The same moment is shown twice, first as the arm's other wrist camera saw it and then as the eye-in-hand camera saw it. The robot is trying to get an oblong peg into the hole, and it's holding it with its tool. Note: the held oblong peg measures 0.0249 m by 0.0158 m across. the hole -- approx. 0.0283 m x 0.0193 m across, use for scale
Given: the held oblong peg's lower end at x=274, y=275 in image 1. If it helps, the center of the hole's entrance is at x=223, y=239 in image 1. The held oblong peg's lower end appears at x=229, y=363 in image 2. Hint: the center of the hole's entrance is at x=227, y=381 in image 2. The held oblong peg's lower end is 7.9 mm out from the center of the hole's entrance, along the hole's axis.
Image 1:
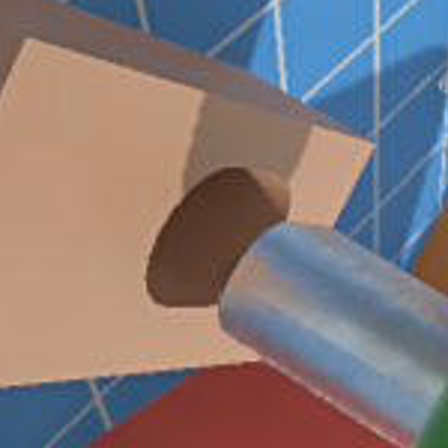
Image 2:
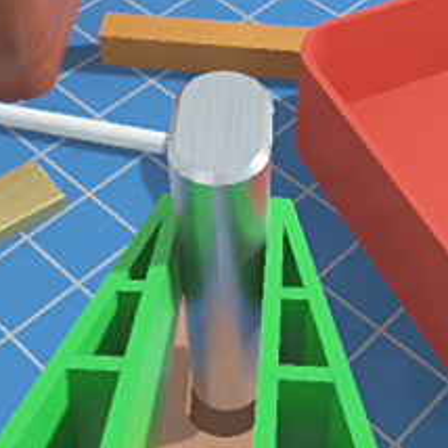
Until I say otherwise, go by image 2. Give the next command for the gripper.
It's lined up and straight, so guide it straight in.
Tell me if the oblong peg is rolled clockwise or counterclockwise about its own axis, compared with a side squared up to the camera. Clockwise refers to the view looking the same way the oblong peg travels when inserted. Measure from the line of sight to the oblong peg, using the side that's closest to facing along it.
Clockwise
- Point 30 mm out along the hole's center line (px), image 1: x=421, y=363
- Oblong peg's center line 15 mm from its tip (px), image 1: x=372, y=336
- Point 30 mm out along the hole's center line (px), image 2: x=224, y=311
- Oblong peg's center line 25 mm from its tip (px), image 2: x=226, y=301
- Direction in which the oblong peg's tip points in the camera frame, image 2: [0.00, 0.59, 0.81]
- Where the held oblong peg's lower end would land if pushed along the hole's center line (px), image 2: x=229, y=379
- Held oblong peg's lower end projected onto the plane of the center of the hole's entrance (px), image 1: x=223, y=243
